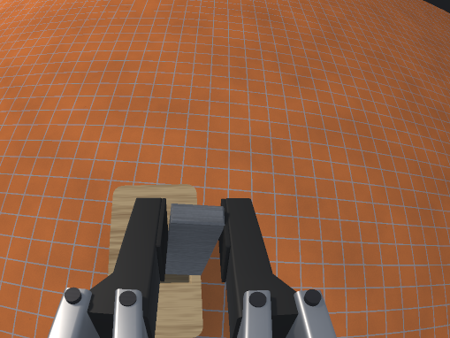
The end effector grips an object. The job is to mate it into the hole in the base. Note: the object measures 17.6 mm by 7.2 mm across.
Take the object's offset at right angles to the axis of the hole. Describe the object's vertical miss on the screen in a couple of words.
Too far down
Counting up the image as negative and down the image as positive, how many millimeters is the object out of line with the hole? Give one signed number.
+3 mm
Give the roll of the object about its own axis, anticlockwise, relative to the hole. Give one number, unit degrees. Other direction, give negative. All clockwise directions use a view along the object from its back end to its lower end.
-2.6
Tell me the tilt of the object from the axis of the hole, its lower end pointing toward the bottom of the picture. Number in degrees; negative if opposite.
4.9
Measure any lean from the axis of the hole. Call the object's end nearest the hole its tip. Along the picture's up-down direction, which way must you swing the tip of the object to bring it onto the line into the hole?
Upward
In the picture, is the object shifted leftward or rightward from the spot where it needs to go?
It's shifted rightward.
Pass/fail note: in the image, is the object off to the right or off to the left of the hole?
Off to the right
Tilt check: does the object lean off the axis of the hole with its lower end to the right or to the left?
Left
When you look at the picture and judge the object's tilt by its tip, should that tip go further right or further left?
The tip should go further right.
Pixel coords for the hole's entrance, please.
x=172, y=274
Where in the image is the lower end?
x=182, y=268
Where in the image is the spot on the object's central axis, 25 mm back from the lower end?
x=188, y=249
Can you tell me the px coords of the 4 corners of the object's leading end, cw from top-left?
x=166, y=261, x=199, y=263, x=199, y=274, x=165, y=273
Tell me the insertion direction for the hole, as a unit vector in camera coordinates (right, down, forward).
[-0.02, 0.42, 0.91]
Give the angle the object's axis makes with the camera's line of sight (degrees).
19.1
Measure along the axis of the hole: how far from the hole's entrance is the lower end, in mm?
Unclear from nearly end-on: roughly 12 to 31 mm. A look from the side would help.
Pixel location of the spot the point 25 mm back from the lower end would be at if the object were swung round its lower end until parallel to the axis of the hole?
x=183, y=253
